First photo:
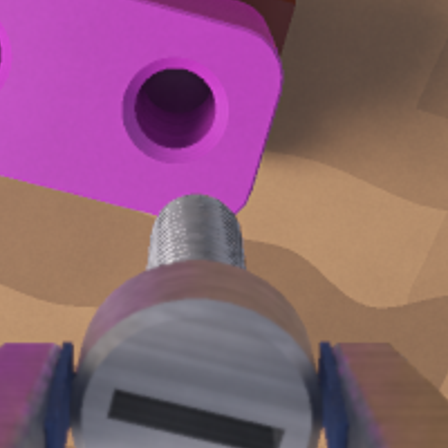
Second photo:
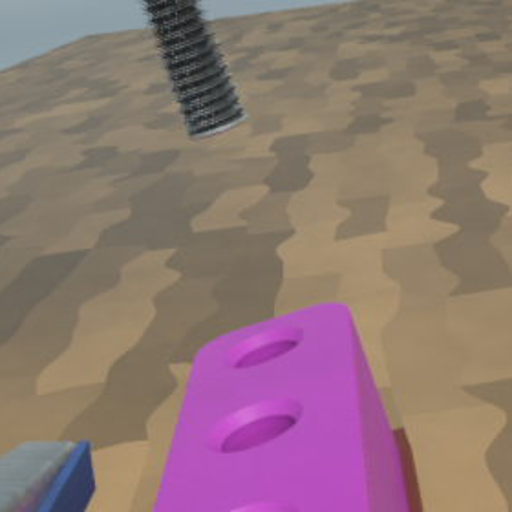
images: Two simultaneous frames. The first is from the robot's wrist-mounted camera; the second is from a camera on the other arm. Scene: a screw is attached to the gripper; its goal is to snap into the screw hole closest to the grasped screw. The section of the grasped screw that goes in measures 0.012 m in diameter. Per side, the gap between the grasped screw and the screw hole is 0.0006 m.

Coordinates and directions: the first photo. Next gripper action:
Move the screw 3.4 mm left and 7.5 mm up in the image. Then guide it straight in.

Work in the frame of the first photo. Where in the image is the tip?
[196, 235]

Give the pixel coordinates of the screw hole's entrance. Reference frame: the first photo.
[175, 111]

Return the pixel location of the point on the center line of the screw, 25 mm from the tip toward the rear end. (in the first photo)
[196, 307]

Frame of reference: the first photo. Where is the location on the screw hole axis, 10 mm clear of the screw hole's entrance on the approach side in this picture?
[174, 125]

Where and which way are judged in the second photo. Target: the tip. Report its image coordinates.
[218, 129]

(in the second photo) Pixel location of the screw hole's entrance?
[263, 347]

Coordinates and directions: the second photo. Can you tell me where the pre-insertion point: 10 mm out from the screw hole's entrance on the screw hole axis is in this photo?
[244, 300]

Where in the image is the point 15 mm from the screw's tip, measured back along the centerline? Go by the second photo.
[187, 46]

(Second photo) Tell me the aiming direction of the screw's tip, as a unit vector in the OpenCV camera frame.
[0.30, 0.85, 0.44]

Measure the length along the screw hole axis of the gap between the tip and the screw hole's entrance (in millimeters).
40.7

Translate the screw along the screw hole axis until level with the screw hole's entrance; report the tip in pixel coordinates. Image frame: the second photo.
[294, 328]

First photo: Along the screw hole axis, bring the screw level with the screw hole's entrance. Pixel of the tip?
[196, 157]
